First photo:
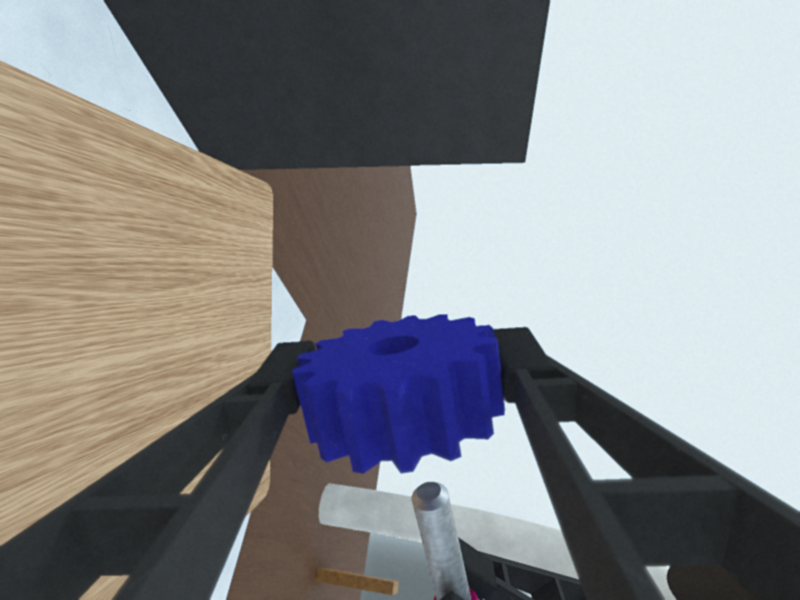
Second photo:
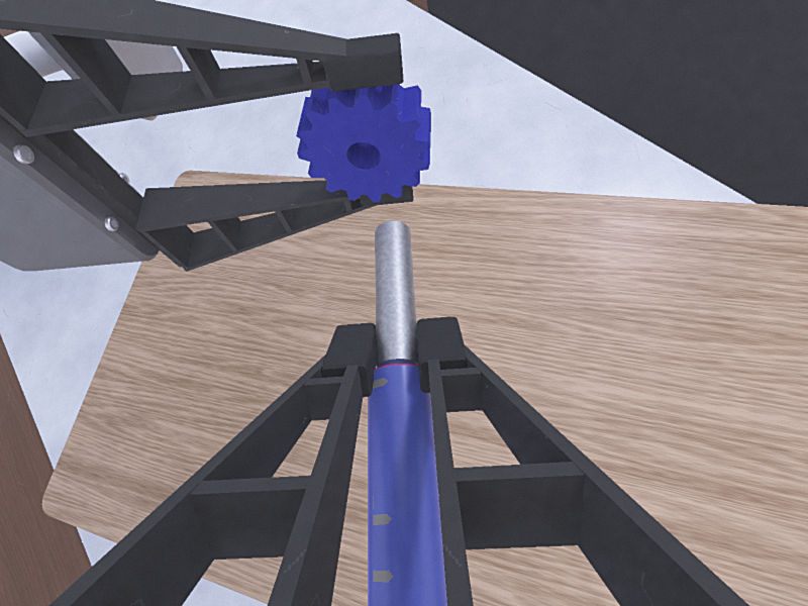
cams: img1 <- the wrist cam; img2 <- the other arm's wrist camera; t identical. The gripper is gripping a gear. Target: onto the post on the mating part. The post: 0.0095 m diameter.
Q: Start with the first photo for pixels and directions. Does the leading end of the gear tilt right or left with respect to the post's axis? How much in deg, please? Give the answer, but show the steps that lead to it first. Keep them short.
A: Leading end at (405, 411)
10 mm back along its center line: (397, 366)
If it were straight, that would be at (395, 369)
The difference has a component of 2.4 px right
At about 4.94 px/mm, that's 2.4 / 4.94 = 0.5 mm
Its back end leans asin(0.5 / 10) = 3° that way, so its leading end points left
Answer: Left, 3 degrees

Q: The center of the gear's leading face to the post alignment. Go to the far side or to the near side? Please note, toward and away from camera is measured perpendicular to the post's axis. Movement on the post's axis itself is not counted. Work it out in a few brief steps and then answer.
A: The first photo: leading end at (405, 411), post at (428, 490)
The second photo: leading end at (363, 156), post at (392, 228)
Let g be the gap along the axis, d the offset away from the first photo's camera, and s the offset to the right in the first photo
s ≈ -1.0 mm
In the first photo it looks 15.7 mm out along the axis: 0.73 g + 0.69 d = 15.7
In the second photo it looks -7.8 mm across the axis (right is positive): 1.0 d + 0.07 s = -7.8
Solving: g = 28.8 mm, d = -7.7 mm
Answer: Far side

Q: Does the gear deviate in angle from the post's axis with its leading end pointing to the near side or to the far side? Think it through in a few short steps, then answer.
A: If it were straight, the gear would be seen about 57° from end-on
It's seen about 62° from end-on
Its back end leans 62 - 57 = 5° to the far side, so its leading end points to the near side
Answer: Near side

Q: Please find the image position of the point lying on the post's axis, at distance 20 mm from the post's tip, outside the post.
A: (413, 424)

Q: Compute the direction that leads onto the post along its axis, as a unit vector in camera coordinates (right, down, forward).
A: [0.21, 0.93, 0.31]

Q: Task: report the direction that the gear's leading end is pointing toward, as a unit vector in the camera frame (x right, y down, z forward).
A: [0.17, 0.96, 0.23]

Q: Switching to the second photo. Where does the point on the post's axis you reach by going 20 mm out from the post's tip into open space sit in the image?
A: (390, 175)

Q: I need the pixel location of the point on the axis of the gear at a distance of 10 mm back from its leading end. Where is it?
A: (366, 133)

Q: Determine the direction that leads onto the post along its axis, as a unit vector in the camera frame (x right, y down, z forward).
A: [0.03, 0.86, -0.50]

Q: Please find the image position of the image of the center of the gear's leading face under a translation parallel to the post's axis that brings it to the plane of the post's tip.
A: (363, 230)

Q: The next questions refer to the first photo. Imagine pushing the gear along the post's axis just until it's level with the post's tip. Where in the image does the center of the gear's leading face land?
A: (430, 516)
